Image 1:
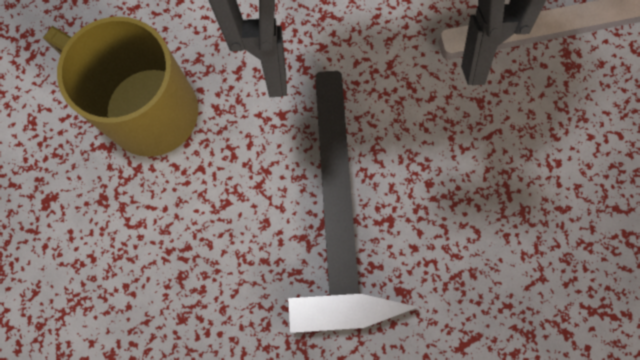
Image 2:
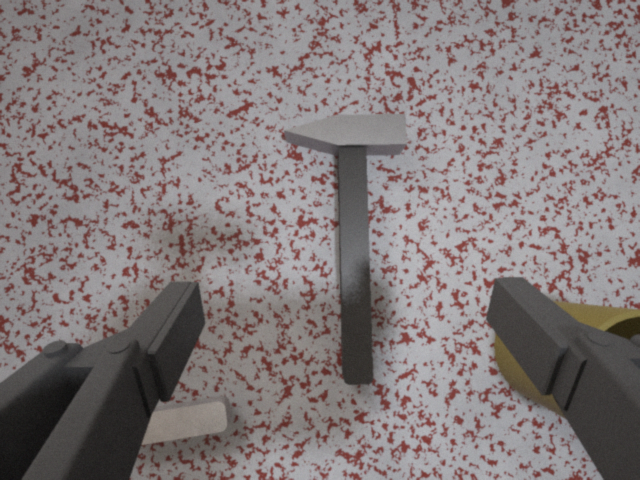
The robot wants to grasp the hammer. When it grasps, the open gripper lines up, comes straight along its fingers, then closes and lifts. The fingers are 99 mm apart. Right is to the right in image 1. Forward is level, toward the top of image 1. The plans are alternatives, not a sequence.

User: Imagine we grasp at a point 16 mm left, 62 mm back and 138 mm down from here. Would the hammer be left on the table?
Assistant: Yes

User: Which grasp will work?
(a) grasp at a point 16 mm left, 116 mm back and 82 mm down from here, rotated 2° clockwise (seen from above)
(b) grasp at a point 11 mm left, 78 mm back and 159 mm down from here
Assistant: (b)

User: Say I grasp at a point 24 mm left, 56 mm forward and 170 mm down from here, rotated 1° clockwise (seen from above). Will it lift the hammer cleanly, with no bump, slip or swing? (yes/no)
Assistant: no

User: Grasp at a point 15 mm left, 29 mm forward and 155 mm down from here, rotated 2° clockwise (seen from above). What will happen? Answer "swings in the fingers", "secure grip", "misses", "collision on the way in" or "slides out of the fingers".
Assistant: swings in the fingers

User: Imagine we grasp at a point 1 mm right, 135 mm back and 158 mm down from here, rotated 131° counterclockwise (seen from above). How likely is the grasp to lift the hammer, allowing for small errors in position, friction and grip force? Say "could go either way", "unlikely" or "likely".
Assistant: could go either way

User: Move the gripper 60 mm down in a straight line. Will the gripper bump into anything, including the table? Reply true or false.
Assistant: false

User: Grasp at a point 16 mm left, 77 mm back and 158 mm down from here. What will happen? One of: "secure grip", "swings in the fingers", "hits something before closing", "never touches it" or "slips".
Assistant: secure grip
